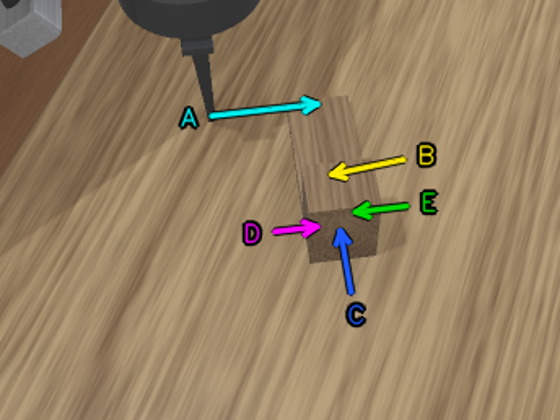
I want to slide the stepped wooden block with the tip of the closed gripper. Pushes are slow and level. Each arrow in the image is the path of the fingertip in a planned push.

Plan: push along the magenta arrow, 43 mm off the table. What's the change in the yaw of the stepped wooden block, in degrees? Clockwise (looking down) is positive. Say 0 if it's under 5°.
-6
